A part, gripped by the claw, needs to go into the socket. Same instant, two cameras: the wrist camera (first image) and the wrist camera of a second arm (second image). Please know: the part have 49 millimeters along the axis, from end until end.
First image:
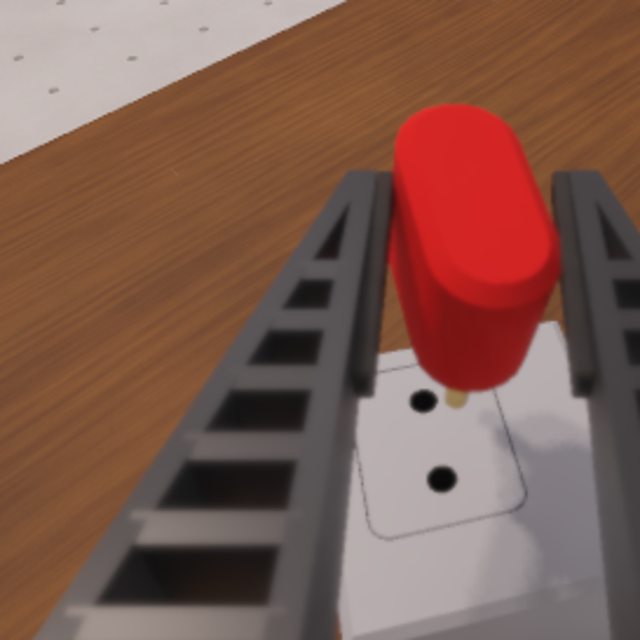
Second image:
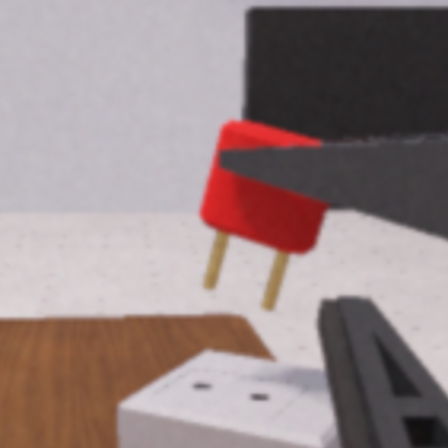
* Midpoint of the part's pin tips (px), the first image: x=442, y=351
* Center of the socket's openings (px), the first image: x=432, y=438
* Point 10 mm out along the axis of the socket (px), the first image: x=430, y=410
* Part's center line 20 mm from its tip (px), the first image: x=454, y=295
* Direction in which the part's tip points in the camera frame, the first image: [-0.13, 0.58, 0.80]
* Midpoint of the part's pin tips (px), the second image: x=237, y=299
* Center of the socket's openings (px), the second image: x=230, y=391
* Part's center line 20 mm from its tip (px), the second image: x=255, y=233
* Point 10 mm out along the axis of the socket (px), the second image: x=231, y=360
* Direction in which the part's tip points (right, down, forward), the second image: [-0.23, 0.92, 0.33]
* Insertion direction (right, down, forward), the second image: [0.00, 0.95, 0.31]
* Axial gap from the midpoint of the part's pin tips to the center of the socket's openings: 28 mm
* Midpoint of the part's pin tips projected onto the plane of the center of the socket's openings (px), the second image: x=234, y=388
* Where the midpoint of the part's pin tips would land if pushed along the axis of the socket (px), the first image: x=445, y=436

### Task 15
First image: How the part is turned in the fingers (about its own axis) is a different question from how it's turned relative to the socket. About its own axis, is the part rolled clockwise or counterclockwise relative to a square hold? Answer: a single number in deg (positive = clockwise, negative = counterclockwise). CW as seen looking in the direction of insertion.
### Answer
-16

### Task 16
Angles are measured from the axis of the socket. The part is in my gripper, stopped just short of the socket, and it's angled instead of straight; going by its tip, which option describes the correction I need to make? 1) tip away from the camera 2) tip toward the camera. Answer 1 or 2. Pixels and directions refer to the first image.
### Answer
2

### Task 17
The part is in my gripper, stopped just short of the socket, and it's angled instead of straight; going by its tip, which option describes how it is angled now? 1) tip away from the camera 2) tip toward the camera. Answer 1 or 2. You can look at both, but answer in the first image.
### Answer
1

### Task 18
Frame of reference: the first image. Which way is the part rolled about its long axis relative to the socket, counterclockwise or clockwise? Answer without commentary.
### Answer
Counterclockwise

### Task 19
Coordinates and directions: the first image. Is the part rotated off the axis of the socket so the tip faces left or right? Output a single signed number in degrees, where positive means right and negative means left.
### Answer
-7

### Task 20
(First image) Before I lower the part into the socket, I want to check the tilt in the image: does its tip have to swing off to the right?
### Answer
Yes
